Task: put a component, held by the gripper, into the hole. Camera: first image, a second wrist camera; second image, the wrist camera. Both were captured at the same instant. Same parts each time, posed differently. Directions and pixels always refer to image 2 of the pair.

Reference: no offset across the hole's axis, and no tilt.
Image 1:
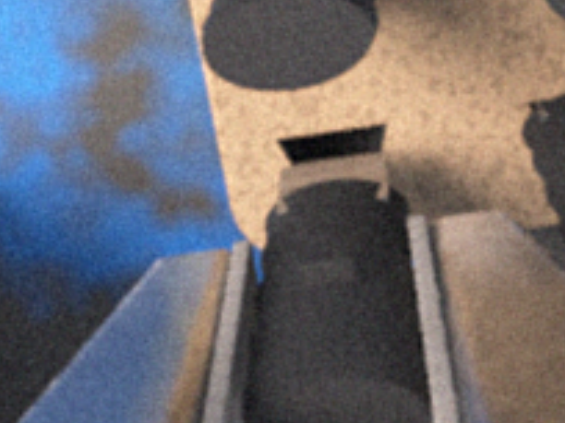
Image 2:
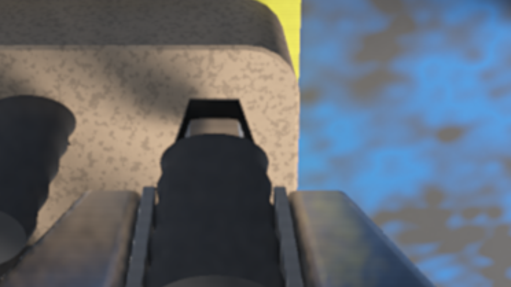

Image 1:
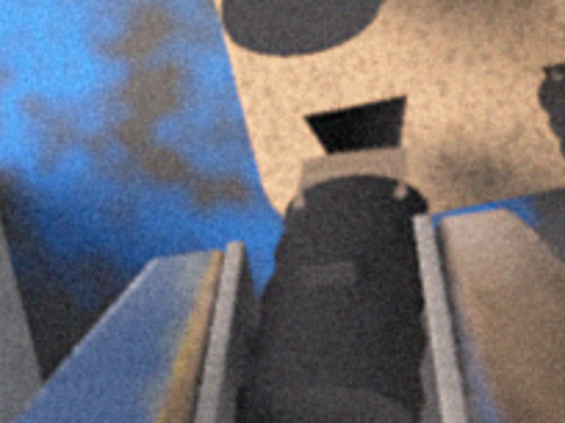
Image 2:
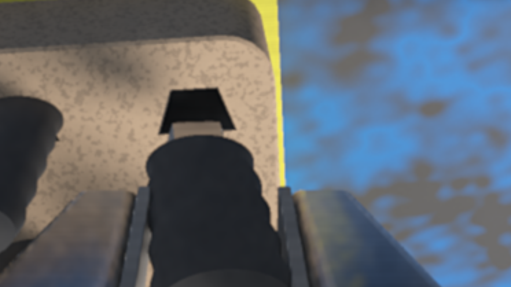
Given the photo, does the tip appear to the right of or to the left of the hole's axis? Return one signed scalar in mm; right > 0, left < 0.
0.0

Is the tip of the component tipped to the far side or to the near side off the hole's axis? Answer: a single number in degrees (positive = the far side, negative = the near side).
2

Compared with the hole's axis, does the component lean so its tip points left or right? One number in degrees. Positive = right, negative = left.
-5

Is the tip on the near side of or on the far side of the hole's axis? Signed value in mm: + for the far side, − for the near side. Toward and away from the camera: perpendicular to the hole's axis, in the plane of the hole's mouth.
-0.1

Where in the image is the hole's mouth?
[195, 110]

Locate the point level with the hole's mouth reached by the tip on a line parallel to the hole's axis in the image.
[195, 110]

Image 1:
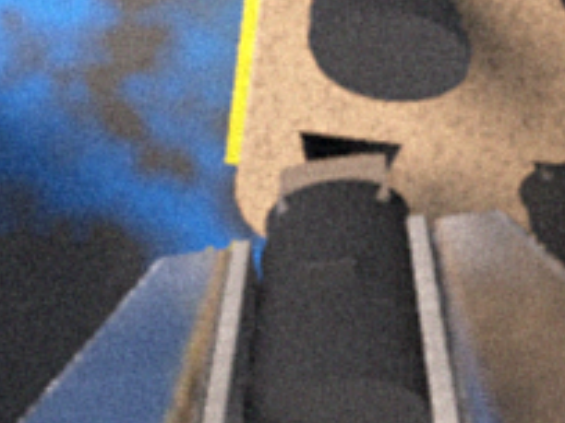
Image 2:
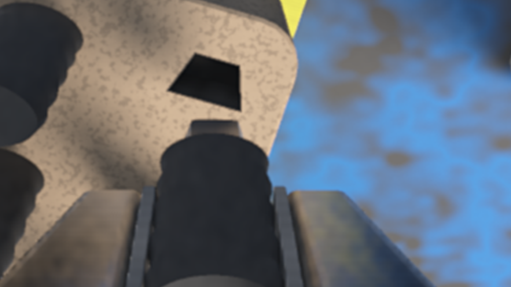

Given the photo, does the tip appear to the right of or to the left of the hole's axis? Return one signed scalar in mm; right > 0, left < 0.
0.6

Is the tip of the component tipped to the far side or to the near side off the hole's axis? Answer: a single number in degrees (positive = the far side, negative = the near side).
0

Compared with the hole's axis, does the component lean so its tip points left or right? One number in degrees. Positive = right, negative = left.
0

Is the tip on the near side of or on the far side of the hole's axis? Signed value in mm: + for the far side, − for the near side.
4.0

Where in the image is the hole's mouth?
[210, 80]

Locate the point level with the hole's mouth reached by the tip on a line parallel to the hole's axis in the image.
[214, 103]
